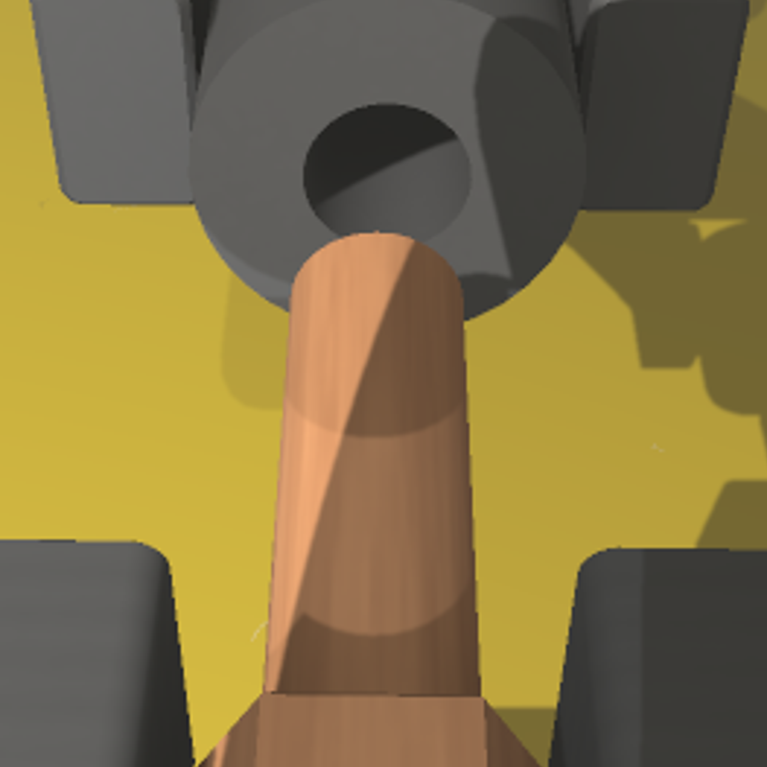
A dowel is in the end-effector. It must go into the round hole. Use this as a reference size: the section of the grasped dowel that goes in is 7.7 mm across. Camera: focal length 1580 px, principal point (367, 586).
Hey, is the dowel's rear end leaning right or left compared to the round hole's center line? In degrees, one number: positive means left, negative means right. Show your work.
Tip at (376, 291)
20 mm back along its center line: (372, 631)
If it were straight, that would be at (372, 630)
The difference has a component of 0.3 px right
At about 27.53 px/mm, that's 0.3 / 27.53 = 0.0 mm
Its rear end leans asin(0.0 / 20) = 0° that way
Answer: 0
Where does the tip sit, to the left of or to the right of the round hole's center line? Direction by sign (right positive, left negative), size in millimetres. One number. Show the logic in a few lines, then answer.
Tip at (376, 291), round hole at (387, 179)
Gap along the axis ≈ 10.8 mm
Pushed straight in, it lands at (378, 156)
Its miss has a component of 8.7 px left
Scale that way ≈ 20.12 px/mm
Offset = 8.7 / 20.12 = 0.4 mm
Answer: -0.4
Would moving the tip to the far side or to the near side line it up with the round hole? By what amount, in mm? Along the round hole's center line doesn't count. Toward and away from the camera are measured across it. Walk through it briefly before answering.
Tip at (376, 291), round hole at (387, 179)
Gap along the axis ≈ 10.8 mm
Pushed straight in, it lands at (378, 156)
Its miss has a component of 23.2 px to the near side
Scale that way ≈ 17.44 px/mm
Offset = 23.2 / 17.44 = 1.3 mm
Answer: far side, 1.3 mm
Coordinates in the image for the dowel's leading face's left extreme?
(313, 290)
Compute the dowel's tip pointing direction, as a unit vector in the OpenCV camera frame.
[0.01, -0.74, 0.67]
